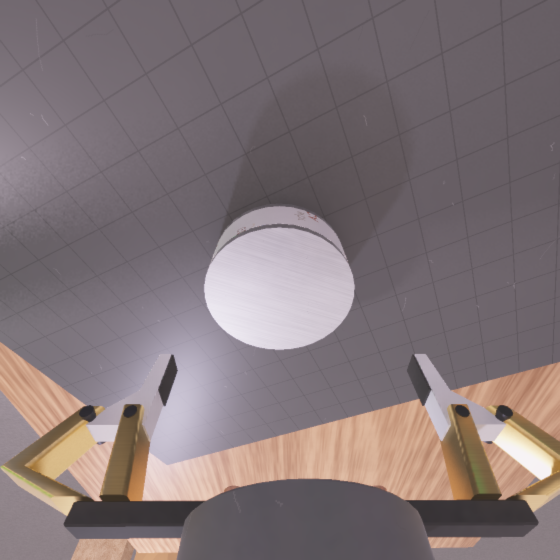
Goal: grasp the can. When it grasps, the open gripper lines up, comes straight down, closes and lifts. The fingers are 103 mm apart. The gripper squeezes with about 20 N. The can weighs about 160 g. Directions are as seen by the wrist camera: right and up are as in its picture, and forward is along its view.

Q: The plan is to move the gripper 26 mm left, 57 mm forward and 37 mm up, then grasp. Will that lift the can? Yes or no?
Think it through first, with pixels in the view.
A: Open fingertips: (165, 279) and (329, 279)
Their height above the table: 15 mm
Way in: a finger hits the can at (336, 291).
Answer: No
